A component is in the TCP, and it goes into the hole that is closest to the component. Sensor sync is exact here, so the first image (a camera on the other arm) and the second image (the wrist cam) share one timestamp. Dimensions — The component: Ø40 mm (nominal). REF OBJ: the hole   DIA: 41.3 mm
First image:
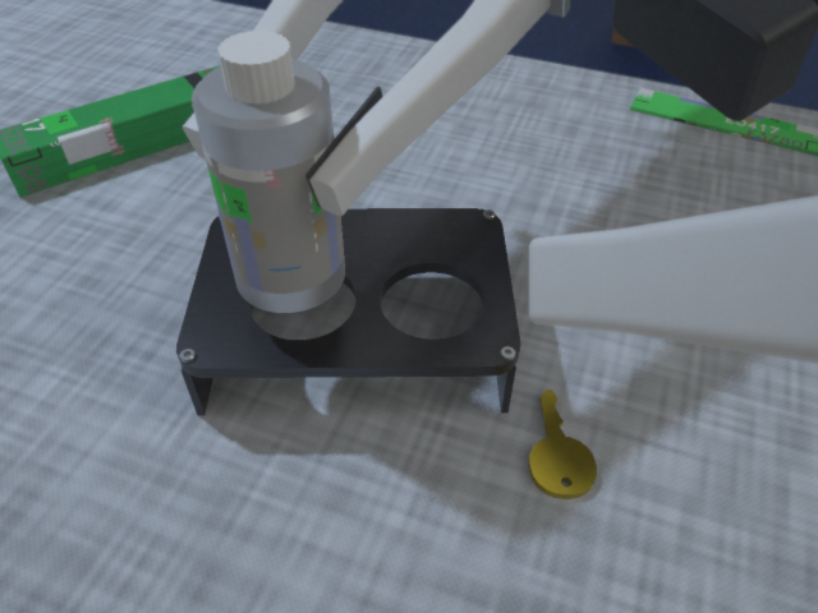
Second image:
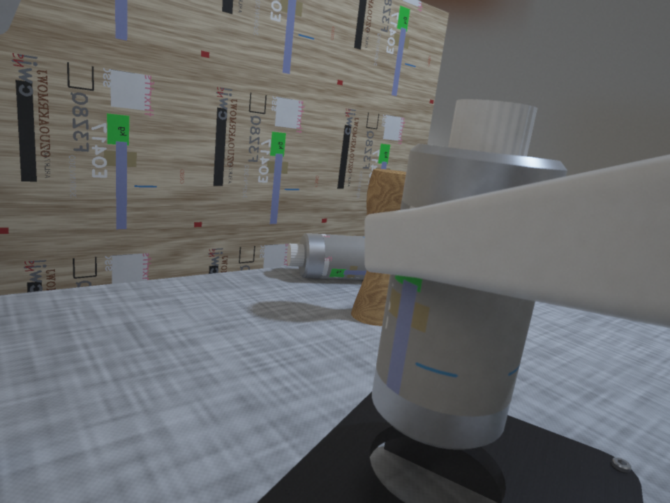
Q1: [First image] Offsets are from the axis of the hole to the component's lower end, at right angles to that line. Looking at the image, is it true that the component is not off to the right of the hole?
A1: Yes
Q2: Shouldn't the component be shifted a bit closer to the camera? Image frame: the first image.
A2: No
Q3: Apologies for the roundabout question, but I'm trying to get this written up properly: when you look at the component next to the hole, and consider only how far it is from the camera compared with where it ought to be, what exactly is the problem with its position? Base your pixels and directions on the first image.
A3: It's too close to the camera
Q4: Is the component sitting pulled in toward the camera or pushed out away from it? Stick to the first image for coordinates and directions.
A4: Pulled in toward the camera, 3.3 mm.
